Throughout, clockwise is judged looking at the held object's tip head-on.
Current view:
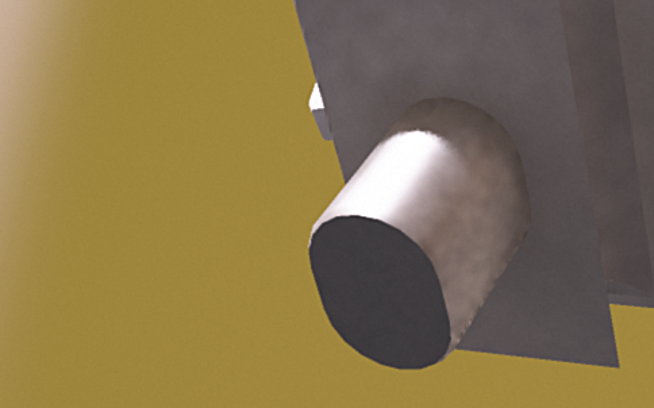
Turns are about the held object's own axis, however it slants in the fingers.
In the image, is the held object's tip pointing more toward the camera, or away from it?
toward

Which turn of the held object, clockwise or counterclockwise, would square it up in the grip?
counterclockwise
